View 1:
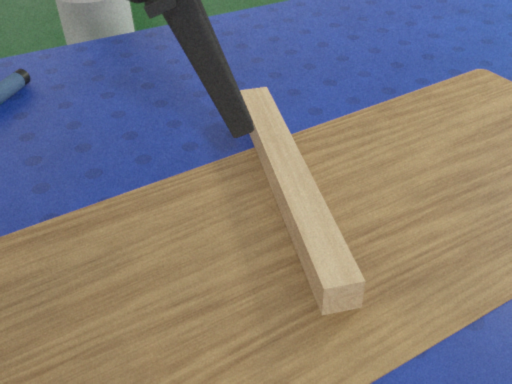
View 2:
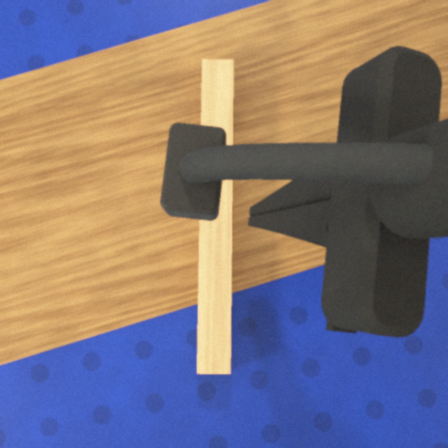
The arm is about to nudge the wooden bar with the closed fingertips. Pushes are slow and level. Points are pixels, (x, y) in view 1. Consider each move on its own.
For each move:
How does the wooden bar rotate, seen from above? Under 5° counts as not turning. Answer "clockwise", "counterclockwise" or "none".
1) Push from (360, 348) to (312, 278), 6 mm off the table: none
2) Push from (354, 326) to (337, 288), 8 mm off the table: none
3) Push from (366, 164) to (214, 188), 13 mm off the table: clockwise
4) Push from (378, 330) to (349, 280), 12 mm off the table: none
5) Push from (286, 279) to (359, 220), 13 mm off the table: counterclockwise
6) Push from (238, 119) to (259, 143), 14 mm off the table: none
